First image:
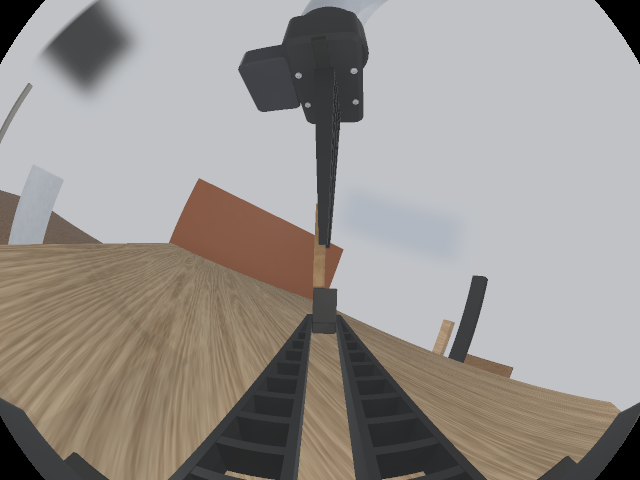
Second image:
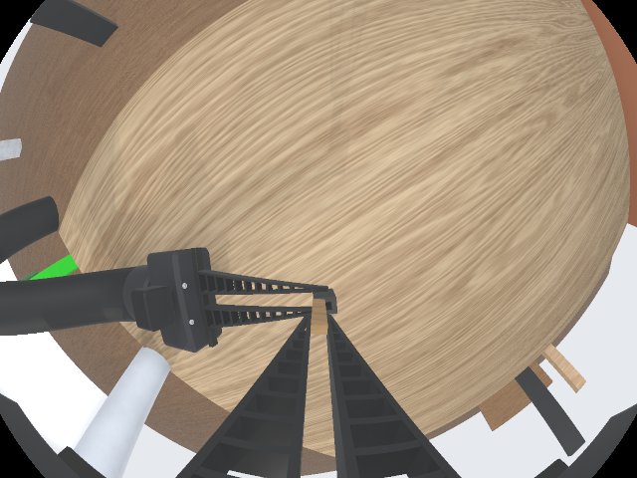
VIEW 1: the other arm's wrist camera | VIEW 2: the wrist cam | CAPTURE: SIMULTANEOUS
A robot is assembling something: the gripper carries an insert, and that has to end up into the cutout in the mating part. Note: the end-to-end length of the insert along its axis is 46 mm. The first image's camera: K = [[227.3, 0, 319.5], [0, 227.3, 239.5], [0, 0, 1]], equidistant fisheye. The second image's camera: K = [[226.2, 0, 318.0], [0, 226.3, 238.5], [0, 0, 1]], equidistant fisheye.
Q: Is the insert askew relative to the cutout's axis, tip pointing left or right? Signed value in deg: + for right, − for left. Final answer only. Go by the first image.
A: 0
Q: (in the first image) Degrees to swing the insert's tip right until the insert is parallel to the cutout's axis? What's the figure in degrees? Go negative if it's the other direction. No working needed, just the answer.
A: 0
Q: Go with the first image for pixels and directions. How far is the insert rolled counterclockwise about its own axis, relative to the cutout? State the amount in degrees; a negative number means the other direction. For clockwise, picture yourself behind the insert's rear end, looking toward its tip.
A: -9
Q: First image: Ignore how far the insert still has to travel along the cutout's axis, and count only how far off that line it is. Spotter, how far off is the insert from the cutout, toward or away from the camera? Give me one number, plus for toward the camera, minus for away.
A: +4 mm
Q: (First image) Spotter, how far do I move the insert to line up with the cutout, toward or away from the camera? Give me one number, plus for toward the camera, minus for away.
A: -4 mm
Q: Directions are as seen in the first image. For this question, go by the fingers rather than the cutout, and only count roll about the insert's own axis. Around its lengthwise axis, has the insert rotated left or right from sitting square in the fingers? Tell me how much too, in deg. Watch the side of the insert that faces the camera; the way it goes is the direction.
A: 0 degrees
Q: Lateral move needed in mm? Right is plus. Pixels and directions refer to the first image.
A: 4 mm
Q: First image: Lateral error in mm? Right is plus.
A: -4 mm
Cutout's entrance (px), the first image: (325, 288)
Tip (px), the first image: (318, 286)
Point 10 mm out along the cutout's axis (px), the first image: (325, 270)
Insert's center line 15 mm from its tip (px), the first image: (319, 259)
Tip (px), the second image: (318, 302)
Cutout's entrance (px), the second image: (325, 306)
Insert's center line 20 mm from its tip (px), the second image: (318, 312)
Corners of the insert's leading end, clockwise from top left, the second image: (312, 298), (324, 299), (324, 306), (312, 305)
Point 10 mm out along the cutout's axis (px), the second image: (326, 310)
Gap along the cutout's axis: 1 mm
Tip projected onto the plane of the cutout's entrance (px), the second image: (318, 302)
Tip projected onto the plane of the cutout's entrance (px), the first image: (318, 288)
